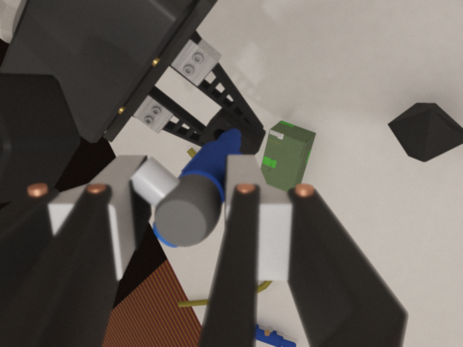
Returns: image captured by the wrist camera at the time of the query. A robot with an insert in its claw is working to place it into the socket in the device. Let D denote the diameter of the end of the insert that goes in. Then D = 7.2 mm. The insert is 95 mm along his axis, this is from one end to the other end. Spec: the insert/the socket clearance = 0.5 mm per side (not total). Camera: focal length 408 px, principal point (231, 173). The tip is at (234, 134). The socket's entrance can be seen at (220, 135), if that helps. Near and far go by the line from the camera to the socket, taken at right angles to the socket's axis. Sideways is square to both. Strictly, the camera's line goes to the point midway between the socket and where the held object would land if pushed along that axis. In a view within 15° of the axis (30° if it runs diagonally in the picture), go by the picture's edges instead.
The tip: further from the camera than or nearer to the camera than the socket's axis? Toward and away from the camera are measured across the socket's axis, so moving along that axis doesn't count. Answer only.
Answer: nearer
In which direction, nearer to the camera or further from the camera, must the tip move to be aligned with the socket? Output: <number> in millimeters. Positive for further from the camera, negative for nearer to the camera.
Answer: 5.5
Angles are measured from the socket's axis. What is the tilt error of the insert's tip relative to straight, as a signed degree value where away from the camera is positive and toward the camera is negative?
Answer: +15.2°
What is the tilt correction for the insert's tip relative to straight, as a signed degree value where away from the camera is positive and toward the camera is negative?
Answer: -15.2°
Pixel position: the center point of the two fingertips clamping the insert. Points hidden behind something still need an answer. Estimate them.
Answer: (187, 185)
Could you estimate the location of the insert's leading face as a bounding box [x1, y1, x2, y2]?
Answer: [229, 128, 239, 139]
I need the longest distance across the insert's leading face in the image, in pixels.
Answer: 11
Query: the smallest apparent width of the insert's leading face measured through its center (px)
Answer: 10
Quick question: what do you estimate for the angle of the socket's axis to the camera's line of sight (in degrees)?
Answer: 34.7
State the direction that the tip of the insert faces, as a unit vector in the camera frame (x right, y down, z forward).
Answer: [0.17, -0.36, 0.92]
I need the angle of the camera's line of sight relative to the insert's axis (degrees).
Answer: 18.4
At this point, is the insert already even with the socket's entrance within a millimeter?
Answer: yes
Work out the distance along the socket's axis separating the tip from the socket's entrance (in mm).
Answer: 0.8
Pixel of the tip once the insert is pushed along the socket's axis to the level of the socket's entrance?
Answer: (234, 133)
